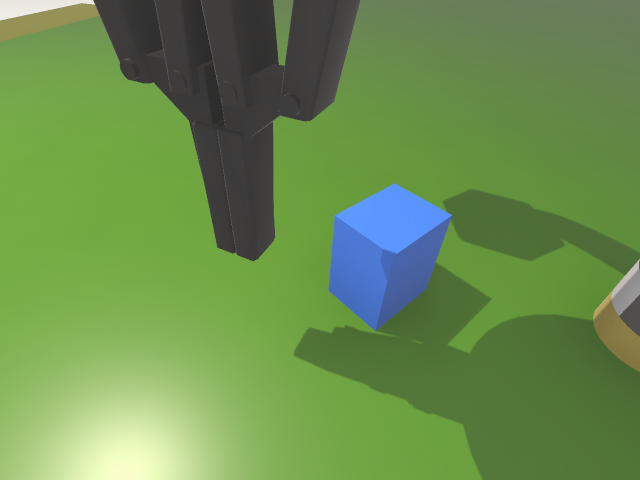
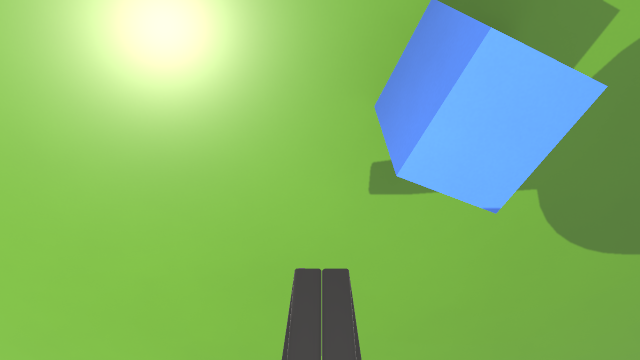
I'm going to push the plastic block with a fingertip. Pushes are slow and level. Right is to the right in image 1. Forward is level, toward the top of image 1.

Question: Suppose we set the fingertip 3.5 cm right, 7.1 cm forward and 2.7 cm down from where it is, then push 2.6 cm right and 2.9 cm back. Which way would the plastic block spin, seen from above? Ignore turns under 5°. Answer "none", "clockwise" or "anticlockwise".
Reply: clockwise
